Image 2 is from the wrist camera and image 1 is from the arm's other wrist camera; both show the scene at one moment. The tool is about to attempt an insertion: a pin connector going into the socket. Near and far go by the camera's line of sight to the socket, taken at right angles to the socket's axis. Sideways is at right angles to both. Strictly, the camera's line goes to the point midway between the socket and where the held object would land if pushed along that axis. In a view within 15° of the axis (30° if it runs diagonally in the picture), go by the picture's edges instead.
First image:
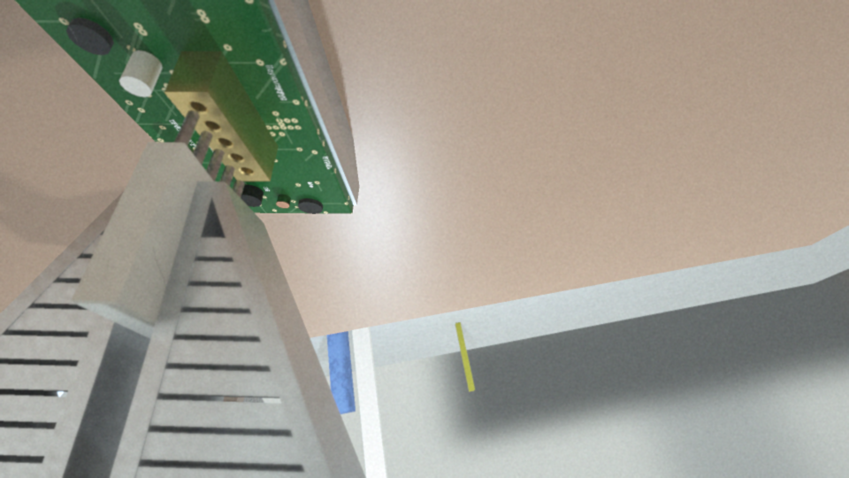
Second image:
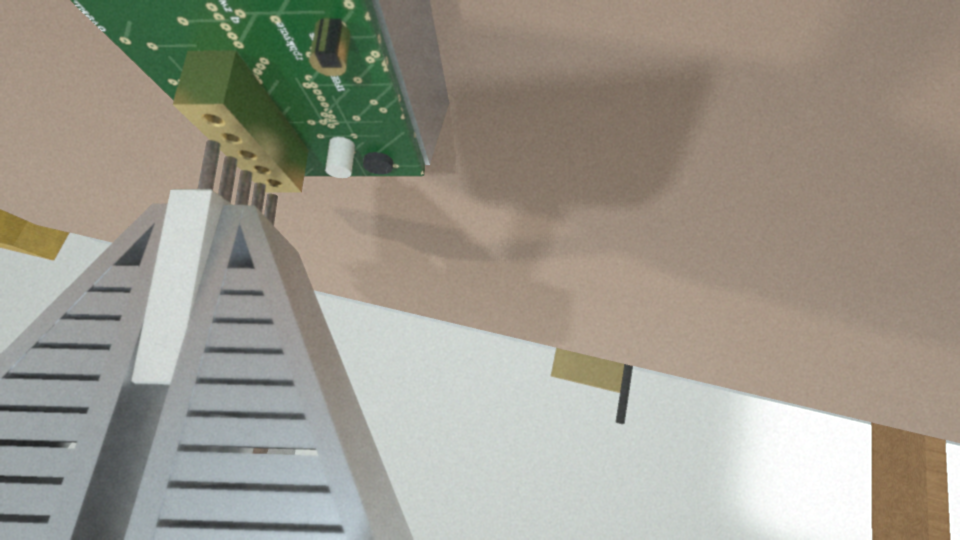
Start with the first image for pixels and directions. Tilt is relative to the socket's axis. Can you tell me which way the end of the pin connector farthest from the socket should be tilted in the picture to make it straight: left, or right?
Right
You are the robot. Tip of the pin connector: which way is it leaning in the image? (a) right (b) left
a
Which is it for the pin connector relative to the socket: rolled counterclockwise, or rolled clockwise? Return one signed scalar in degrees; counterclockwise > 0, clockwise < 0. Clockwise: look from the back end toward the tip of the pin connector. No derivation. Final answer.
-2
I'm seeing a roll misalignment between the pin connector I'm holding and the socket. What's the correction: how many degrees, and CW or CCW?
2° CCW
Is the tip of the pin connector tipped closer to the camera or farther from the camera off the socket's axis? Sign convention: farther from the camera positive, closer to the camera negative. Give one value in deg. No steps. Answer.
3
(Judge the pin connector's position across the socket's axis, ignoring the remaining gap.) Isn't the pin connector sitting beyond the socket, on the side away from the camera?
No
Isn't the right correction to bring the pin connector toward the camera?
No
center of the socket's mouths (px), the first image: [224, 143]
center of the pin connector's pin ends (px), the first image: [219, 152]
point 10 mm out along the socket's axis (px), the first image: [212, 184]
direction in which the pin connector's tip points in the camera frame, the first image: [0.04, -0.87, 0.49]
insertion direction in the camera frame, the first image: [0.03, -0.90, 0.43]
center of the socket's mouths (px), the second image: [247, 155]
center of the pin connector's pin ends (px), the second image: [246, 172]
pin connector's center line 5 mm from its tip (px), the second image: [242, 198]
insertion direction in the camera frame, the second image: [0.02, -0.95, 0.32]
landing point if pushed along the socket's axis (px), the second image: [249, 158]
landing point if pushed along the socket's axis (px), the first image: [222, 140]
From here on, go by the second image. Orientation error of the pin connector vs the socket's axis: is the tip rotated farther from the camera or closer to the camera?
closer
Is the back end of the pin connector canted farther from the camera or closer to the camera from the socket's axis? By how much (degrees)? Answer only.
3° farther
